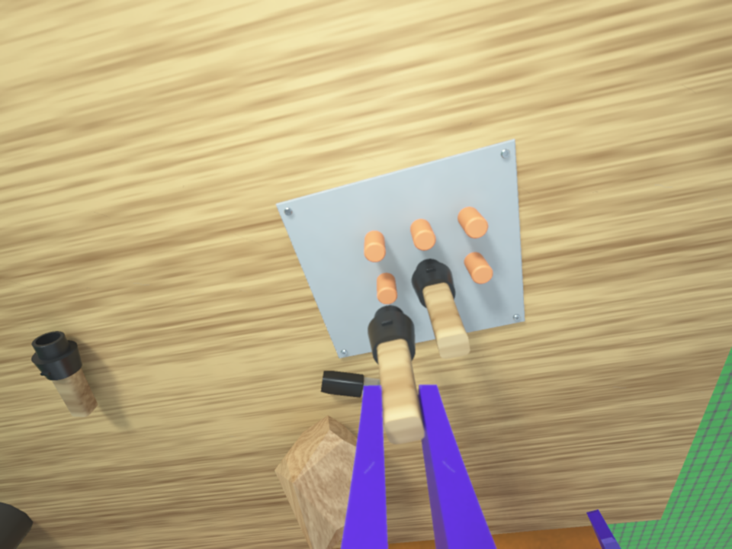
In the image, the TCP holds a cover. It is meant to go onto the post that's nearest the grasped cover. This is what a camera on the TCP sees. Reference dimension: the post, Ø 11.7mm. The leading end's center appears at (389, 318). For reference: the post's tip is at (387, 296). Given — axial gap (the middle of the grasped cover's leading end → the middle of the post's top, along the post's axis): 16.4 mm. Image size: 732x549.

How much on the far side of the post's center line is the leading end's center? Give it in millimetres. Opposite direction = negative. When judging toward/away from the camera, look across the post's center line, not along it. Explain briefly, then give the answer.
Leading end at (389, 318), post at (387, 296)
Gap along the axis ≈ 16.4 mm
Pushed straight on, it lands at (387, 300)
Its miss has a component of 4.3 px away from the camera
Scale that way ≈ 1.47 px/mm
Offset = 4.3 / 1.47 = 2.9 mm
Answer: 2.9
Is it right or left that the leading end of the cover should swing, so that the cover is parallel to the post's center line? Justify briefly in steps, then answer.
Leading end at (389, 318)
50 mm back along its center line: (399, 389)
If it were straight, that would be at (395, 392)
The difference has a component of 3.7 px right
At about 2.52 px/mm, that's 3.7 / 2.52 = 1.5 mm
Its rear end leans asin(1.5 / 50) = 2° that way, so its leading end points left
Answer: Right
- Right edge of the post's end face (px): (396, 296)
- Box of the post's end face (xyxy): [378, 289, 396, 303]
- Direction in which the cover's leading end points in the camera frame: [-0.02, -0.45, 0.89]
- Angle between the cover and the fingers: 3°
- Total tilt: 3°
